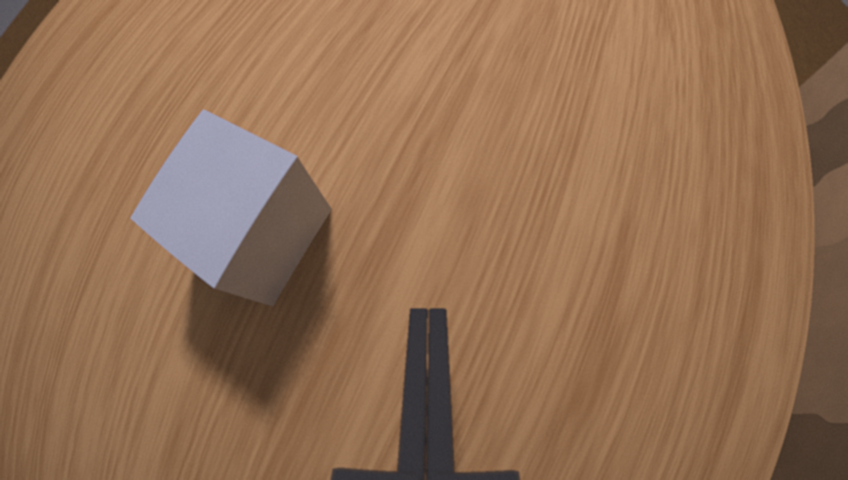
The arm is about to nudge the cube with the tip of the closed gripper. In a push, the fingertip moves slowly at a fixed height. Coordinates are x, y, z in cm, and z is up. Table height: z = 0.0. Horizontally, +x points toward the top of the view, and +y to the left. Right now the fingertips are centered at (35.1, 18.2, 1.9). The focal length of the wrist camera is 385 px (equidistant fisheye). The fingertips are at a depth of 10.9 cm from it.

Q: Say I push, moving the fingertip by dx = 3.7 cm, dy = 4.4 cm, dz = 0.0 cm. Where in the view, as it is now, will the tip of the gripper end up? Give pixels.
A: (291, 207)

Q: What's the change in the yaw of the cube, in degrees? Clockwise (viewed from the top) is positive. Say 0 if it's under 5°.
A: -16

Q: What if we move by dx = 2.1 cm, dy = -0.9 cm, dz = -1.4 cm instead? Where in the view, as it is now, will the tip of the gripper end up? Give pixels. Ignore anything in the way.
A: (456, 265)
